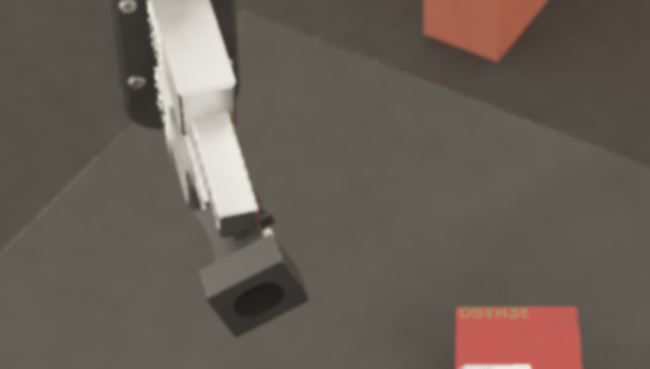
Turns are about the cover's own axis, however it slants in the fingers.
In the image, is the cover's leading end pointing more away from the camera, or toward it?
toward
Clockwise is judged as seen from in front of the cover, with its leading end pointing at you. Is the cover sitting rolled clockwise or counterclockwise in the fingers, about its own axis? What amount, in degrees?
counterclockwise, 21°
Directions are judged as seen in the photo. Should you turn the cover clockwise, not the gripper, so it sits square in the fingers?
yes
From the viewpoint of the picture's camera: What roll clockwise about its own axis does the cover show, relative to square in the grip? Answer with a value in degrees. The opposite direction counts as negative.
-21
